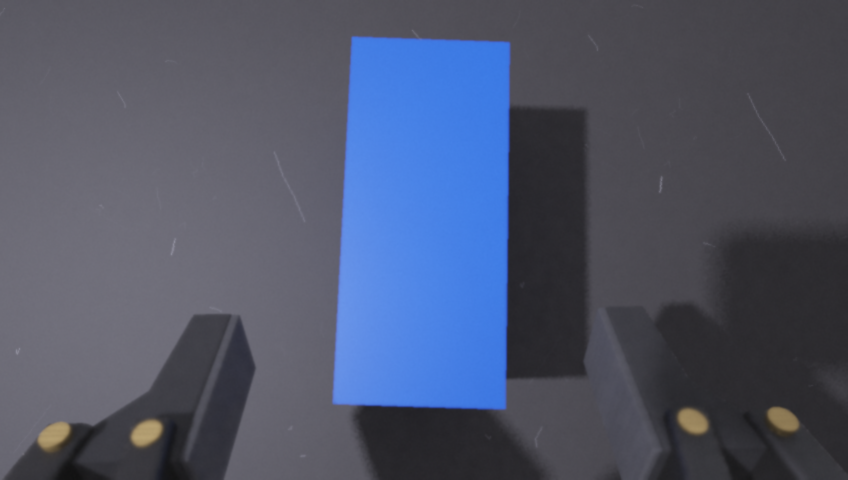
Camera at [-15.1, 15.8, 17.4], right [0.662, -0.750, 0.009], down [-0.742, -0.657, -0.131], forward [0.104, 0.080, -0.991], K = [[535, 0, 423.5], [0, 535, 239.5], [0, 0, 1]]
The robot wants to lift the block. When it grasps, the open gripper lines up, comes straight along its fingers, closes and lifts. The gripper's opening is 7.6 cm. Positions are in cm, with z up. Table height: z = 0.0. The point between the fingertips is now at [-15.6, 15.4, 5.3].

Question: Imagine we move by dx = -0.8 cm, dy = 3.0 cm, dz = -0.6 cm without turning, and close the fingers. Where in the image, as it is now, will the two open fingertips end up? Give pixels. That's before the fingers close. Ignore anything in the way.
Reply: [142, 280] and [464, 274]

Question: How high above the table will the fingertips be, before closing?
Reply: 4.7 cm

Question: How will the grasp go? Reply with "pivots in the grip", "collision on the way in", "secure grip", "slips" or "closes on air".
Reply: collision on the way in
